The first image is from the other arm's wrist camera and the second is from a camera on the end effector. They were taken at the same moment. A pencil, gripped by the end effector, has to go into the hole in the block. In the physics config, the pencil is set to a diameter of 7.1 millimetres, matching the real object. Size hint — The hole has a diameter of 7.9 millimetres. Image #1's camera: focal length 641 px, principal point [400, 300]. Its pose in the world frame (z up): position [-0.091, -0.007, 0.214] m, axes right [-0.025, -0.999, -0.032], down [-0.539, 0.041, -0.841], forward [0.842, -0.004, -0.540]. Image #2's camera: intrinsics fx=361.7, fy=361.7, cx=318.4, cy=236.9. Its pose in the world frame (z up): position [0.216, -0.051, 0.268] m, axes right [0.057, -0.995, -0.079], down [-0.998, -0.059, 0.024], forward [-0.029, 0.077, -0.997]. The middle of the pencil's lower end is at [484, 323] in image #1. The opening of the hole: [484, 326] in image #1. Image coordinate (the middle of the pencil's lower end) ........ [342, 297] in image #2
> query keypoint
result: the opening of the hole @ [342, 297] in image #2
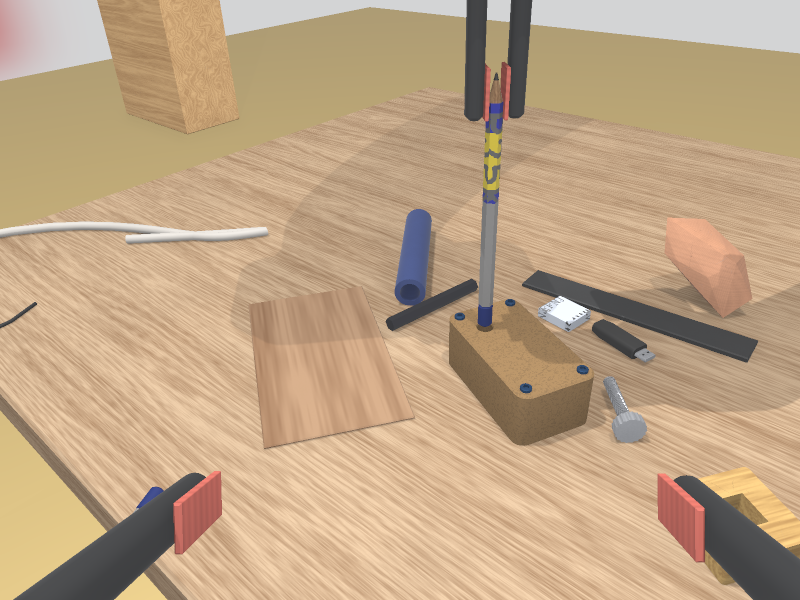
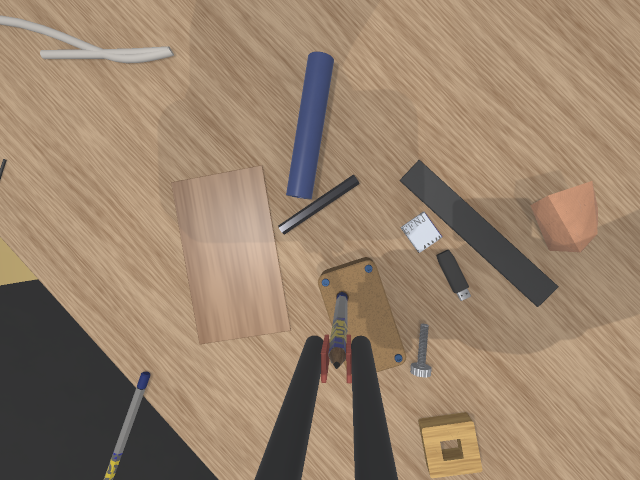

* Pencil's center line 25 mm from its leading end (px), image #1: [486, 281]
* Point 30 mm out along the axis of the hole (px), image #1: [487, 275]
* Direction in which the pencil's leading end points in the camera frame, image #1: [0.03, 0.84, 0.54]
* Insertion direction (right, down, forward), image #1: [0.03, 0.84, 0.54]
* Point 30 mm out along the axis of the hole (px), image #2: [341, 306]
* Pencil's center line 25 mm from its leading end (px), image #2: [341, 305]
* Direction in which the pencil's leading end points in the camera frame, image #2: [0.08, -0.02, 1.00]
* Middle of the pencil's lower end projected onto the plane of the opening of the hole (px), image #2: [342, 296]
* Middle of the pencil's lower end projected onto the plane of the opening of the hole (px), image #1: [484, 326]
